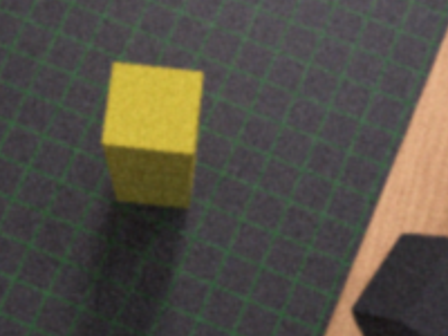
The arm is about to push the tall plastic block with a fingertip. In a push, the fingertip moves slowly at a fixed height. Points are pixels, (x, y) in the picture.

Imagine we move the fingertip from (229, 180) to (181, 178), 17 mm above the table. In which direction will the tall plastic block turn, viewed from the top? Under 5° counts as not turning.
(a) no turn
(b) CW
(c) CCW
b
